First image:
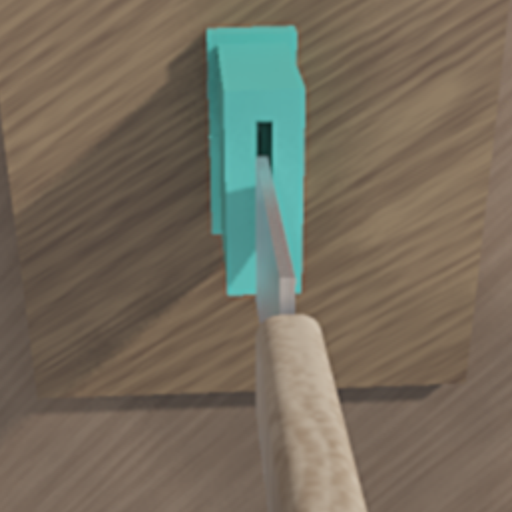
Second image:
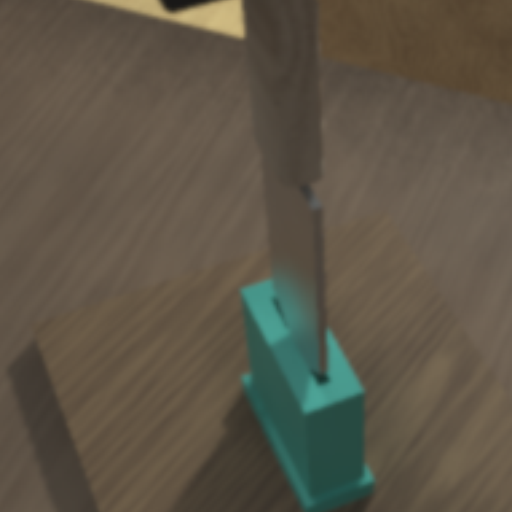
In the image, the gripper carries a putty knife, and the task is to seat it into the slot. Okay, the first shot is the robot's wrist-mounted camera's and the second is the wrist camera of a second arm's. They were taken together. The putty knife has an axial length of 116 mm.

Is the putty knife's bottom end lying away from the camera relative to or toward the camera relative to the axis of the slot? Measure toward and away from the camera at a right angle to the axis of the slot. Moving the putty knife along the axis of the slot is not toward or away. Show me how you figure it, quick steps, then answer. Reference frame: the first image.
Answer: The first image: leading end at (258, 214), slot at (264, 197)
The second image: leading end at (301, 350), slot at (300, 338)
Let g be the gap along the axis, d the offset away from the first image's camera, and s the offset to the right in the first image
s ≈ -1.7 mm
In the first image it looks 3.0 mm out along the axis: 0.36 g + 0.93 d + 0.01 s = 3.0
In the second image it looks -2.7 mm out along the axis: 0.63 g - 0.67 d + 0.39 s = -2.7
Solving: g = 0.2 mm, d = 3.2 mm
Final answer: Away
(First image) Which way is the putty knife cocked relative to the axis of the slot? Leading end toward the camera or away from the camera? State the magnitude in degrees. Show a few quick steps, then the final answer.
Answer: If it were straight, the putty knife would be seen about 22° from end-on
It's seen about 22° from end-on
Its rear end leans 22 - 22 = 0°
Final answer: 0°
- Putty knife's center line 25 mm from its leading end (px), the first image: (268, 269)
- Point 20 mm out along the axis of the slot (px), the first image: (272, 238)
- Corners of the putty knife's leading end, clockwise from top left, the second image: (289, 333), (293, 331), (313, 367), (309, 369)
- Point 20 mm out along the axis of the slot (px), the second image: (296, 281)
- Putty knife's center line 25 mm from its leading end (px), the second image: (296, 277)
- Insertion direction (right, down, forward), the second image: [-0.04, 0.63, 0.77]
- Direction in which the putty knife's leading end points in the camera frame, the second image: [-0.04, 0.63, 0.77]
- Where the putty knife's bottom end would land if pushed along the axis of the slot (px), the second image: (301, 350)
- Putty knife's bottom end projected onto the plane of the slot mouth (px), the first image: (258, 214)
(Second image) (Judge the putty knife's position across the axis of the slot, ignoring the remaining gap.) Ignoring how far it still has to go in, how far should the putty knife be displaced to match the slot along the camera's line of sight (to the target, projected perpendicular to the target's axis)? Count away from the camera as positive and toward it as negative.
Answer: +3.6 mm
